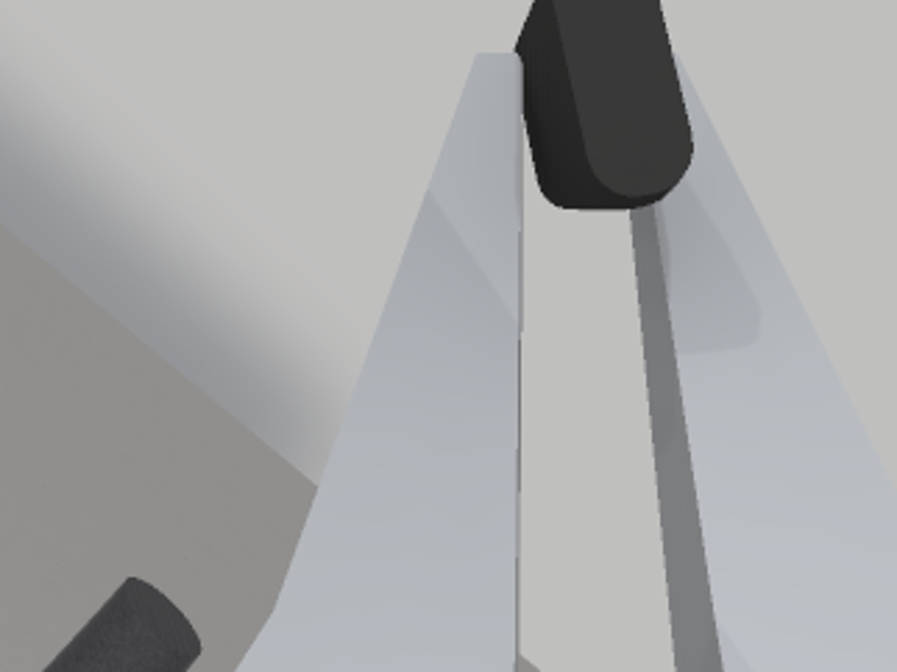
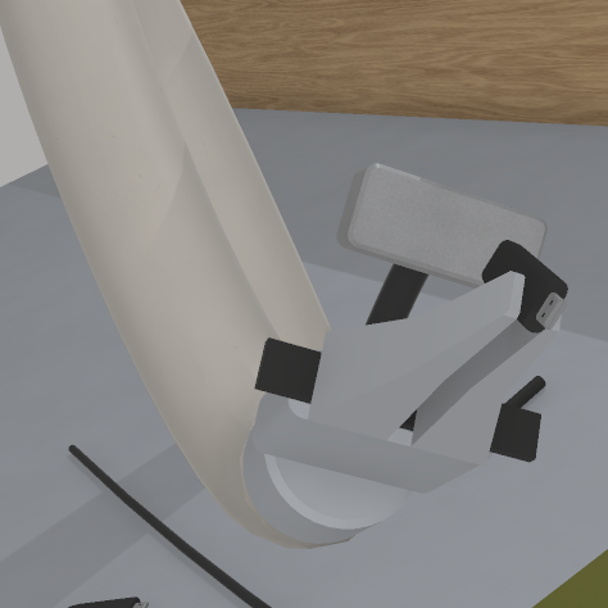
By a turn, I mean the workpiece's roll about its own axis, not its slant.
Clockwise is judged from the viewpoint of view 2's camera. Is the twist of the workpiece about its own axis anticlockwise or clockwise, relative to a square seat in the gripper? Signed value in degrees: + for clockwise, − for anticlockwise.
+12
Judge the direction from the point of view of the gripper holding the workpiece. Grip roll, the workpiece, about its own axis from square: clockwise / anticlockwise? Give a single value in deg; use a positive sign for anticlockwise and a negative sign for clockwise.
+12
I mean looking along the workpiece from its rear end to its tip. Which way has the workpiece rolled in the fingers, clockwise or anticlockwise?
anticlockwise
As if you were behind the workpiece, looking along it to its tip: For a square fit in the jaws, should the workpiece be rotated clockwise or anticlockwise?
clockwise
